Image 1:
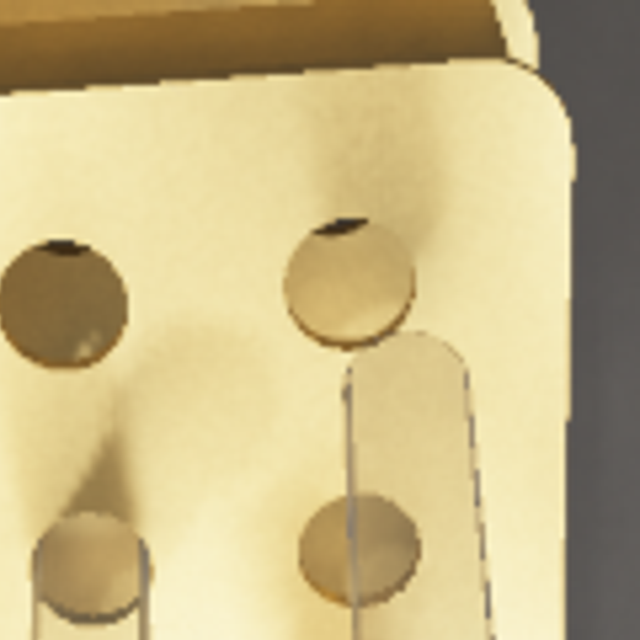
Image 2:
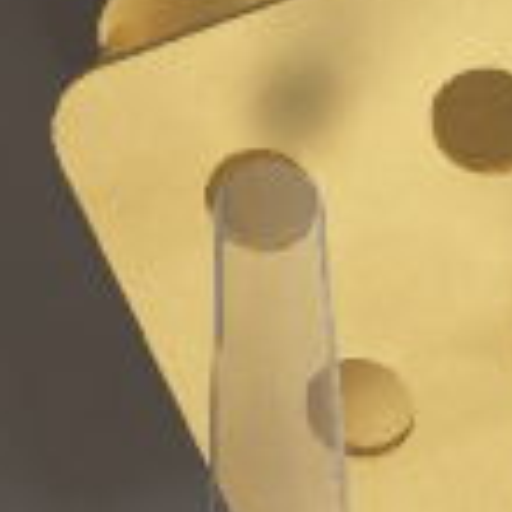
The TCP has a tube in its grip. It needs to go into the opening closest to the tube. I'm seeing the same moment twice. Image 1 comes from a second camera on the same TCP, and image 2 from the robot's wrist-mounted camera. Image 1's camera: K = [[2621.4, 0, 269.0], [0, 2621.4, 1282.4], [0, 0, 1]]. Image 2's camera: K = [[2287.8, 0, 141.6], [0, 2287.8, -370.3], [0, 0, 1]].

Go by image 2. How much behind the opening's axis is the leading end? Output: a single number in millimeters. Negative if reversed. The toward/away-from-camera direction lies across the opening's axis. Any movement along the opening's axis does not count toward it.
-4.4
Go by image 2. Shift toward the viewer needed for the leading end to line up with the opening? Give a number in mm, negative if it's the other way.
-4.4
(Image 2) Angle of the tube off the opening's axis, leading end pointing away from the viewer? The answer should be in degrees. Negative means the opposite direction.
2
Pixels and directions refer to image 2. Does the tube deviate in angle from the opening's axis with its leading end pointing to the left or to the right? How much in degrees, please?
7° left
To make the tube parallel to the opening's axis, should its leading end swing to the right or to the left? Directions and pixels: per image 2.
Right
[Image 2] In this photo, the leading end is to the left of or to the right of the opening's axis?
Right
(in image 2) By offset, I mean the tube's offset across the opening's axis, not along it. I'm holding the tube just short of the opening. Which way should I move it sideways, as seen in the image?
Left.
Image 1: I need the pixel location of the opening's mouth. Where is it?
(350, 285)
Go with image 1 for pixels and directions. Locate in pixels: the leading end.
(405, 382)
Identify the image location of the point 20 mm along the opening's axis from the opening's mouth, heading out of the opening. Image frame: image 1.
(370, 410)
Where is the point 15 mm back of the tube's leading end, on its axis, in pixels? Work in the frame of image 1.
(414, 509)
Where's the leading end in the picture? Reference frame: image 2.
(268, 206)
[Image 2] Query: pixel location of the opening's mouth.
(260, 200)
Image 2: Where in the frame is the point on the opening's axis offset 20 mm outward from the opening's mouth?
(229, 325)
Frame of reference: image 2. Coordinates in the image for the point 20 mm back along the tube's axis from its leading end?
(273, 339)
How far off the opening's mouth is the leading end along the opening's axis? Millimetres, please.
9.0 mm
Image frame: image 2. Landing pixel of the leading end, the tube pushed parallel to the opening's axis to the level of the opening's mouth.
(280, 155)
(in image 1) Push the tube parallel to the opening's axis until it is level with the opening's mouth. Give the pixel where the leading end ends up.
(395, 327)
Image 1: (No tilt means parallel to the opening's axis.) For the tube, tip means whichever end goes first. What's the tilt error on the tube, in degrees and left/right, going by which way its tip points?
4° right
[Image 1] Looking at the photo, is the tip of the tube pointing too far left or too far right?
It's pointing too far right.
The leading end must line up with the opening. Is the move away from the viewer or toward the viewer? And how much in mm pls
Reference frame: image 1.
3.7 mm toward
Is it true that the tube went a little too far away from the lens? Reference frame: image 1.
Yes
